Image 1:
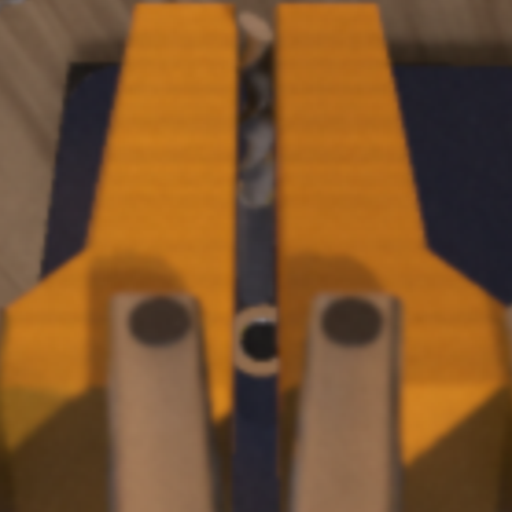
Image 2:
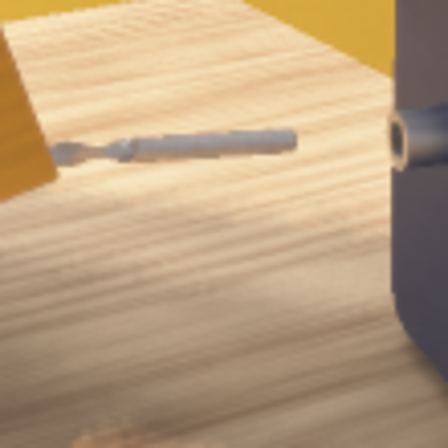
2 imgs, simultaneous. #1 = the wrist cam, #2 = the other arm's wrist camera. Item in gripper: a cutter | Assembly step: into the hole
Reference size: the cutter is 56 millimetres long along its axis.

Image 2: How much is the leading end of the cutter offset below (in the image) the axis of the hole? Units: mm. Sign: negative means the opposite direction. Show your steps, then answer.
Leading end at (294, 140), hole at (396, 140)
Gap along the axis ≈ 16.7 mm
Pushed straight in, it lands at (396, 128)
Its miss has a component of 12.2 px toward the top of the picture
Scale that way ≈ 6.5 px/mm
Offset = 12.2 / 6.5 = 1.9 mm
Answer: -1.9
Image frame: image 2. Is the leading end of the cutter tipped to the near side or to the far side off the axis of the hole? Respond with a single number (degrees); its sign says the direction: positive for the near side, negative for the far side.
2
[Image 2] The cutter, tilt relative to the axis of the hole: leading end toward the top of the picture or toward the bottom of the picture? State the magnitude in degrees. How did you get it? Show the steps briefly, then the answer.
Leading end at (294, 140)
30 mm back along its center line: (99, 152)
If it were straight, that would be at (101, 163)
The difference has a component of 10.9 px toward the top of the picture
At about 6.8 px/mm, that's 10.9 / 6.8 = 1.6 mm
Its tail end leans asin(1.6 / 30) = 3° that way, so its leading end points toward the bottom of the picture
Answer: Down, 3 degrees
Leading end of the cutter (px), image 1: (255, 292)
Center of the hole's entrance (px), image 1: (262, 339)
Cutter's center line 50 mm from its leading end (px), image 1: (255, 60)
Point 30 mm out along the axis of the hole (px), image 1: (249, 220)
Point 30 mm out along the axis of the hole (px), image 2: (210, 162)
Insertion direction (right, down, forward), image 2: [0.96, -0.09, 0.28]
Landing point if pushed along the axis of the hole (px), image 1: (262, 354)
